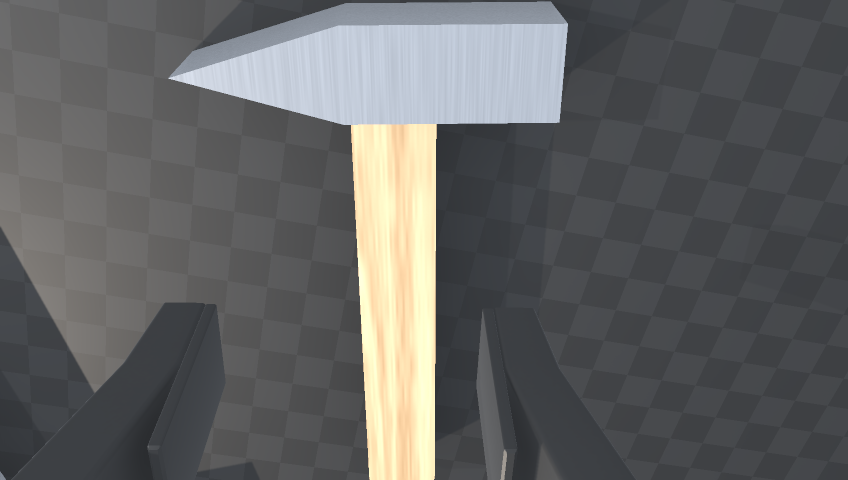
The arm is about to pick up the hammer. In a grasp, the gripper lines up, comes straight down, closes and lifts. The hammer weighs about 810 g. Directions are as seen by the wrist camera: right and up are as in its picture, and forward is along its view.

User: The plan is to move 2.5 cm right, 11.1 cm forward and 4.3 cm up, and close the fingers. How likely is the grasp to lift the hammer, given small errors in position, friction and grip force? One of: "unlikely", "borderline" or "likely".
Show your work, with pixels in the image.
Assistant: Open fingertips: [374, 180] and [527, 183]
Their height above the table: 1.4 cm
Way in: a finger hits the hammer at [372, 165].
Answer: unlikely

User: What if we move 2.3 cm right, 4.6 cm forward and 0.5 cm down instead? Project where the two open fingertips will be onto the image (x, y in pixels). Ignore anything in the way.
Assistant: [348, 340] and [549, 343]

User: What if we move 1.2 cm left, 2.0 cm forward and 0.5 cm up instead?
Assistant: [192, 310] and [421, 314]
